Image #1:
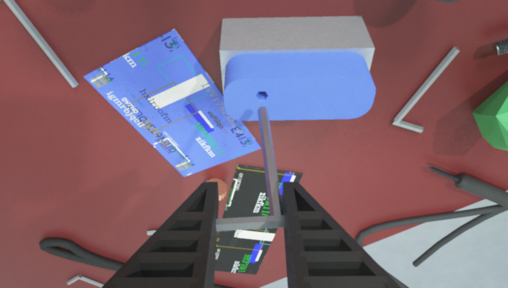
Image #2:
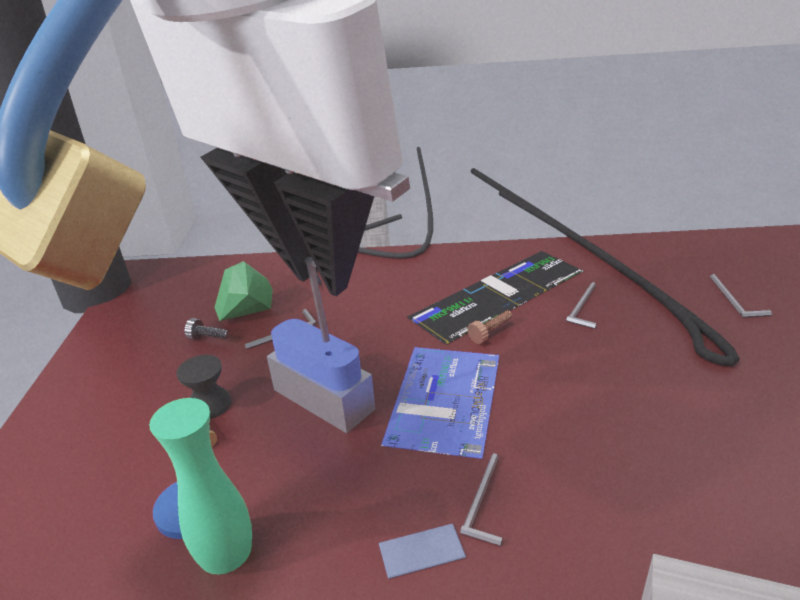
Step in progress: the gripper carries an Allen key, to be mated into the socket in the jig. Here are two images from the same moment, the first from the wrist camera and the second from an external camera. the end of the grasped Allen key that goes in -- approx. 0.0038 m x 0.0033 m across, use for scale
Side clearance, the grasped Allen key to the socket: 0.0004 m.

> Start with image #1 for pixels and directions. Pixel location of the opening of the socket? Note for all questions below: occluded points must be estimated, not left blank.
x=261, y=96
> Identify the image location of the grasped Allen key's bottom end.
x=262, y=109
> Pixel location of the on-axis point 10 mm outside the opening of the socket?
x=262, y=113
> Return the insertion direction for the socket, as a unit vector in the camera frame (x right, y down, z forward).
[-0.01, -0.71, 0.71]
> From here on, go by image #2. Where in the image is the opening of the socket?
x=329, y=353
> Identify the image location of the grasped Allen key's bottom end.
x=326, y=341
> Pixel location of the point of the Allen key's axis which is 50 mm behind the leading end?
x=309, y=258
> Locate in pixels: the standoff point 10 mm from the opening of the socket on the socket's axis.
x=327, y=338
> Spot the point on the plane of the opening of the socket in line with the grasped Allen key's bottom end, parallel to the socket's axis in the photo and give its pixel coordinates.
x=328, y=353
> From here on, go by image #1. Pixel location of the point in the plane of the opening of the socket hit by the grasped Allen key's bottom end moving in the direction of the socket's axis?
x=261, y=95
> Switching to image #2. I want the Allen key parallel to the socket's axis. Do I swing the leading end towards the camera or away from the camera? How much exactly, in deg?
away, 2°
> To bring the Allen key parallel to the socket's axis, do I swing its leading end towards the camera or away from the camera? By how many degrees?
away, 2°
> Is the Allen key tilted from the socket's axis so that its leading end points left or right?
right
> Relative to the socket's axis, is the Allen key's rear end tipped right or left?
left
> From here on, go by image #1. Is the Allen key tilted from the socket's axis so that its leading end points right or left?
left
